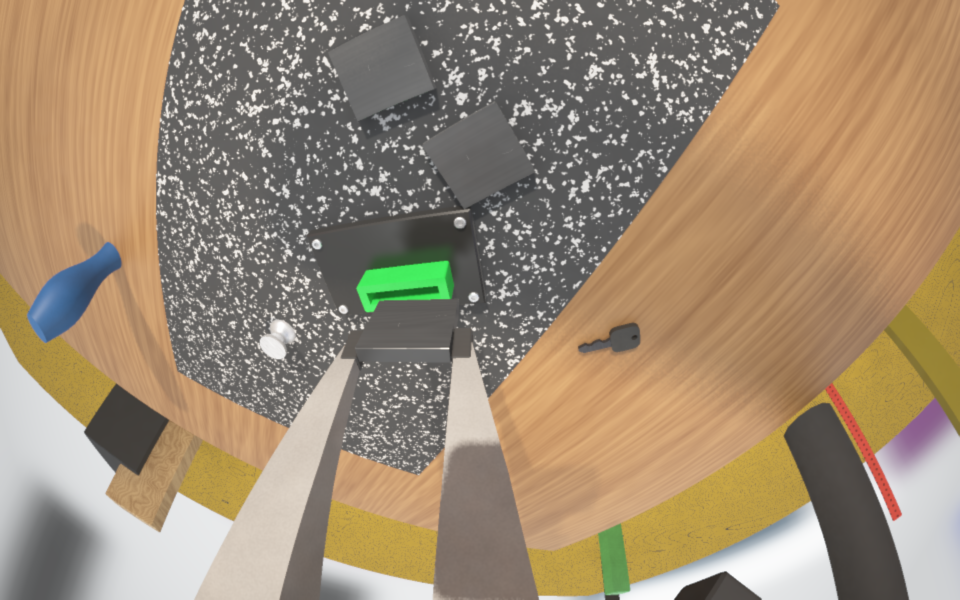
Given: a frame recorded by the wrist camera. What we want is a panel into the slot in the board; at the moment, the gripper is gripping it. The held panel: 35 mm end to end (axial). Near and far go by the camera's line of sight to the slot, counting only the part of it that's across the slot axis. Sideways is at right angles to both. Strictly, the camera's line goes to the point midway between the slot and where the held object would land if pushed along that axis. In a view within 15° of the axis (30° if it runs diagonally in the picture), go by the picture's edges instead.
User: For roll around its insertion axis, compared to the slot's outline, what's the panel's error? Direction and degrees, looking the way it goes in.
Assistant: Clockwise 5°
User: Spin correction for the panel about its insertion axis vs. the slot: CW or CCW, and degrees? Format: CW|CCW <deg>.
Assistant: CCW 5
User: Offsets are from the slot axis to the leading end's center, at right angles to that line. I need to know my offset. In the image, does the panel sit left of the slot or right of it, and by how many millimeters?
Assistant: Right of it, 8.6 mm
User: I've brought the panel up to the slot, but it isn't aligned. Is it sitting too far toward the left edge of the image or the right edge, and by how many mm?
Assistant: The right edge, 8.6 mm
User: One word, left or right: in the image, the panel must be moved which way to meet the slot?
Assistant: left
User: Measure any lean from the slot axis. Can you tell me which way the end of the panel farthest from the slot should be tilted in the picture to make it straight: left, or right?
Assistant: Right
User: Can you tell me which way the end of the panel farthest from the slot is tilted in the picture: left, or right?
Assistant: Left
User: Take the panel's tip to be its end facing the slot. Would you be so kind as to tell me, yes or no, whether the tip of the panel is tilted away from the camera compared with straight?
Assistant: Yes
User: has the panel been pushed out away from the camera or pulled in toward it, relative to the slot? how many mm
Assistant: pulled in toward the camera, 6.7 mm
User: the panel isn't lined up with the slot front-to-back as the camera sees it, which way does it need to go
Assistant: back, away from the camera
